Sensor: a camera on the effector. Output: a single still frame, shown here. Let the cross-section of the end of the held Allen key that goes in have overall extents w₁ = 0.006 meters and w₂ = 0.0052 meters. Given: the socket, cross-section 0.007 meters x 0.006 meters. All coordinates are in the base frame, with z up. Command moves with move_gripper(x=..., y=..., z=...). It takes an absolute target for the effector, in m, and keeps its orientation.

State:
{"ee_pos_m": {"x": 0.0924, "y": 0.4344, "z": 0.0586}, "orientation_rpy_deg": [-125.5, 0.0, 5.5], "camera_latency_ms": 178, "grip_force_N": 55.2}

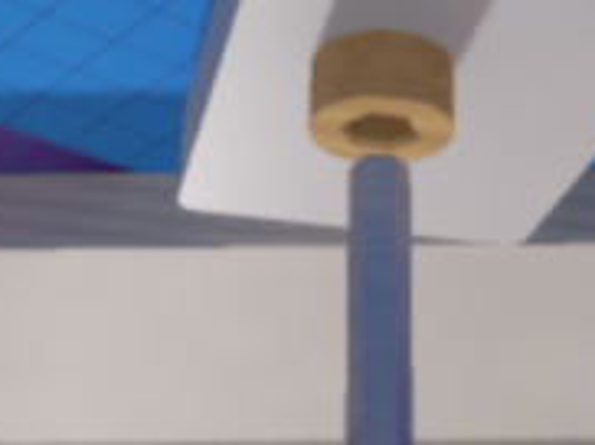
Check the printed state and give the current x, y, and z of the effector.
{"x": 0.0924, "y": 0.4344, "z": 0.0586}
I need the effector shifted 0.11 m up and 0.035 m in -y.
move_gripper(x=0.0924, y=0.3994, z=0.1686)
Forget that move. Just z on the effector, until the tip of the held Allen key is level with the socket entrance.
move_gripper(x=0.0924, y=0.4344, z=0.0547)
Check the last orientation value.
[-125.5, 0.0, 5.5]
